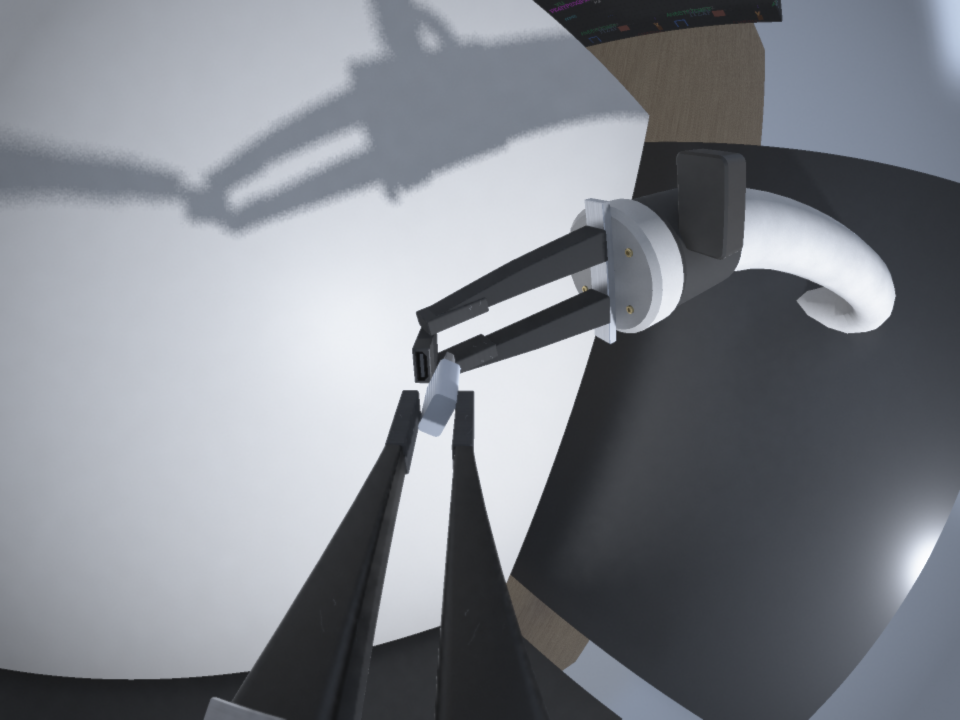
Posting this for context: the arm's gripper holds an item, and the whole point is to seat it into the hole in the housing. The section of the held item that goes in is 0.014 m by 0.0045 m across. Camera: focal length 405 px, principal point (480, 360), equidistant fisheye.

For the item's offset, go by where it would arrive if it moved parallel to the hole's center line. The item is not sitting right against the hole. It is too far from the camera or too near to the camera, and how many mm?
Too near to the camera, by 6.4 mm.

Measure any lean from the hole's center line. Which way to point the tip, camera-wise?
Toward the camera.

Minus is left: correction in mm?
-9.4 mm

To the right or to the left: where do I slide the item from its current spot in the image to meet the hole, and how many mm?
To the left, 9.4 mm

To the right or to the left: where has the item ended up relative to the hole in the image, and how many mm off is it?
To the right, 9.4 mm

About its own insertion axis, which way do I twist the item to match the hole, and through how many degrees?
Counterclockwise, through 26 degrees.

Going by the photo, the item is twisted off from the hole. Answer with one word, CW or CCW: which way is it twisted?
CW

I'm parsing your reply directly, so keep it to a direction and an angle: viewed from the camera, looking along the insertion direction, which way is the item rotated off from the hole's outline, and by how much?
clockwise 26°
